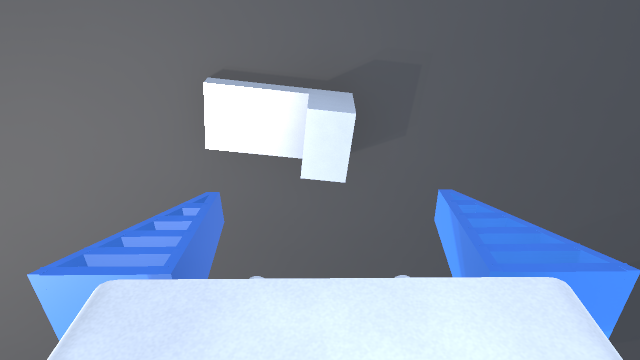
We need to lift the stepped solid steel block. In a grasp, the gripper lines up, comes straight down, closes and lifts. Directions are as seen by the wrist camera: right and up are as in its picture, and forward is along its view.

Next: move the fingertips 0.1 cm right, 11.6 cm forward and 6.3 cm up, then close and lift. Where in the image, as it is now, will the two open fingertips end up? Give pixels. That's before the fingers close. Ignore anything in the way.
[265, 99] and [386, 97]

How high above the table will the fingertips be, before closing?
2.1 cm

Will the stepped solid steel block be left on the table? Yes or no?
No

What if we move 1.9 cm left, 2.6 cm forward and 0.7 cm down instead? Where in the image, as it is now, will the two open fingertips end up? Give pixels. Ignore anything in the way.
[193, 220] and [375, 218]

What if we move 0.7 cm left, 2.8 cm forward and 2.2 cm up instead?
[222, 153] and [402, 151]

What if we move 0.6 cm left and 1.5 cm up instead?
[204, 166] and [418, 164]

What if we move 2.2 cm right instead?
[281, 207] and [496, 205]

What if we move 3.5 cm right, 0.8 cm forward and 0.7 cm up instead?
[316, 186] and [521, 184]

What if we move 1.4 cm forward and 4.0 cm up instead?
[230, 105] and [426, 102]

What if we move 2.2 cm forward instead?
[234, 203] and [421, 201]
